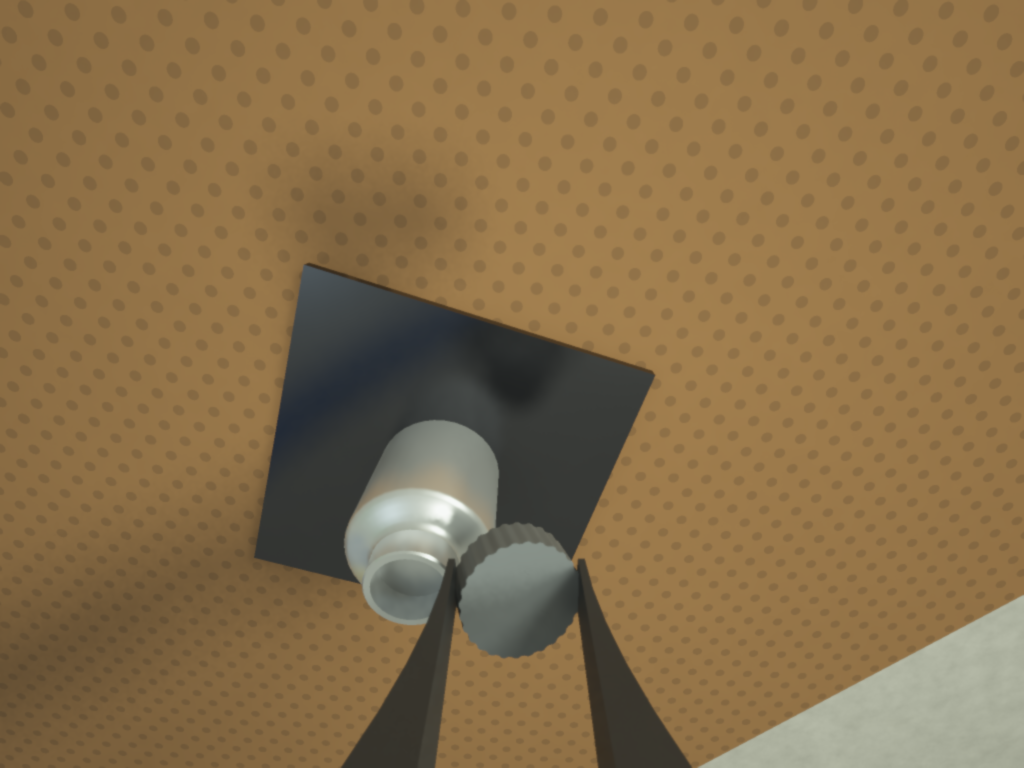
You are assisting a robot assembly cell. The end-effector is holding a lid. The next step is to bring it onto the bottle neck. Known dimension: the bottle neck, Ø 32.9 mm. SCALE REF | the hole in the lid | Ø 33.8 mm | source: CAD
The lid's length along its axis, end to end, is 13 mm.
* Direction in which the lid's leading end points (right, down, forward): [-0.24, -0.17, 0.96]
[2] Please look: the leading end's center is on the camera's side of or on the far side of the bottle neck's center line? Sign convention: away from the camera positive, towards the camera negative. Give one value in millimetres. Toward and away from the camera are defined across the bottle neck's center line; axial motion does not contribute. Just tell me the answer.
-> -17
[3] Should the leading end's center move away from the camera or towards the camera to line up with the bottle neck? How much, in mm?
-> 17 mm away
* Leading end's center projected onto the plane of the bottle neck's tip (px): (511, 562)
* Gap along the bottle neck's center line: 7 mm
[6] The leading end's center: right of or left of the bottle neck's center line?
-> Right
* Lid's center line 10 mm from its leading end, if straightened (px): (511, 601)
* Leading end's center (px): (511, 577)
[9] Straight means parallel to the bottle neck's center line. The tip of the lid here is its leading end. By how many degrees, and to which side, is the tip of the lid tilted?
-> 12° to the left
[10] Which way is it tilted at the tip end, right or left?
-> left
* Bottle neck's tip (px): (408, 590)
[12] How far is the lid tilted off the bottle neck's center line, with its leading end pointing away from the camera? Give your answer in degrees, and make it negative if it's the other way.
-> 14
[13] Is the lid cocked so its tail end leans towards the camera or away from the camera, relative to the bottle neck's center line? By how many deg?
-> 14° towards
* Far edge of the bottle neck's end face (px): (405, 624)
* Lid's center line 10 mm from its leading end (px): (519, 594)
